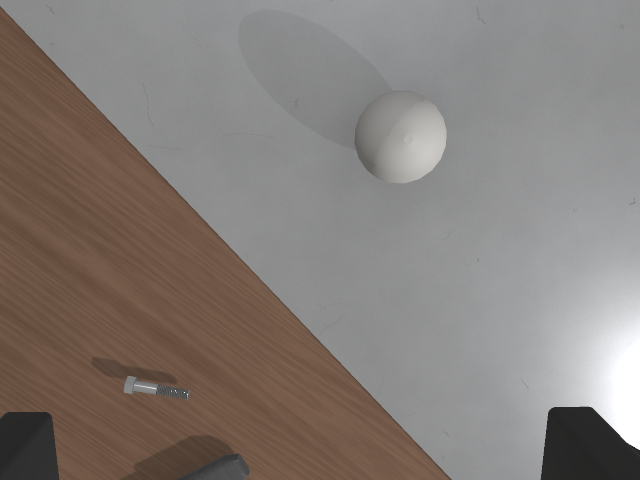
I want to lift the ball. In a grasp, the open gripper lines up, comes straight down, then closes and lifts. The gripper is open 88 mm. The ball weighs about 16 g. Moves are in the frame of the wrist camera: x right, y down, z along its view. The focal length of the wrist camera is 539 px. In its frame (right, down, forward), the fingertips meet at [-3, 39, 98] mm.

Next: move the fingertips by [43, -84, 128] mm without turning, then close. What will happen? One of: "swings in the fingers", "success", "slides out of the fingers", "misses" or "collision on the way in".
success

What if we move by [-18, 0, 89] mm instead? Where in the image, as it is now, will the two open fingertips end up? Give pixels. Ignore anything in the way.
[131, 353] and [385, 351]
